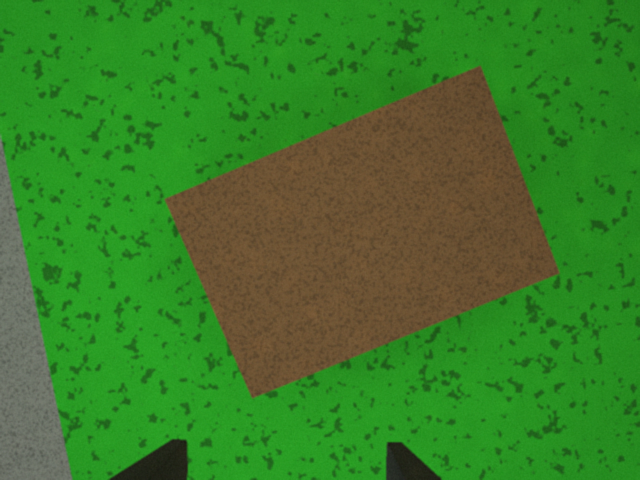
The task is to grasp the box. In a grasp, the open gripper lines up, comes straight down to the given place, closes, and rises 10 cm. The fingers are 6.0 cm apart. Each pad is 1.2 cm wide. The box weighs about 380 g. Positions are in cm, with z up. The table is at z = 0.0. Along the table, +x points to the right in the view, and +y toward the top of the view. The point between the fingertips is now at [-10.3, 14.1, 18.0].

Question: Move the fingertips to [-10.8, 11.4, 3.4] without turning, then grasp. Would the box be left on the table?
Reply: Yes

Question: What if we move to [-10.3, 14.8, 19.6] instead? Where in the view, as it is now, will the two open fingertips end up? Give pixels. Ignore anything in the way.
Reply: [169, 465] and [395, 468]

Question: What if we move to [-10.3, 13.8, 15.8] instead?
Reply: [206, 428] and [376, 430]
